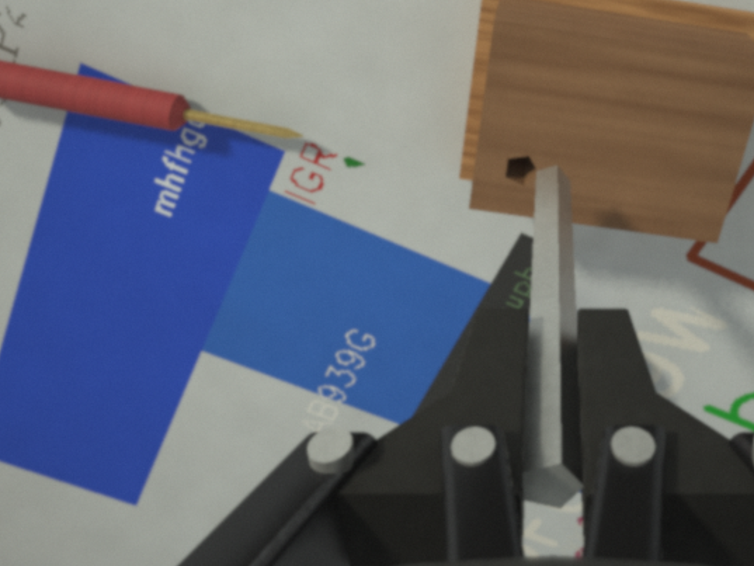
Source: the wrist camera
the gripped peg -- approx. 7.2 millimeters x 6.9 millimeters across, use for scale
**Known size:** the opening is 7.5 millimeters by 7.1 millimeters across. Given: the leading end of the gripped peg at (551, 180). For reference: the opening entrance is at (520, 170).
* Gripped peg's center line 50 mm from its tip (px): (551, 358)
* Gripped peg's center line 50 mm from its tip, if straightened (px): (551, 358)
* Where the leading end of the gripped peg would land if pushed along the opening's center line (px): (551, 154)
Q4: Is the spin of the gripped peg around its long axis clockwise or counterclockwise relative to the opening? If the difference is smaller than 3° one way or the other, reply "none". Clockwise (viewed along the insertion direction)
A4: Counterclockwise
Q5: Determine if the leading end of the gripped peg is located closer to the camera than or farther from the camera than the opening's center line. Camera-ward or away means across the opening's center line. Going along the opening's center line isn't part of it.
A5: Closer
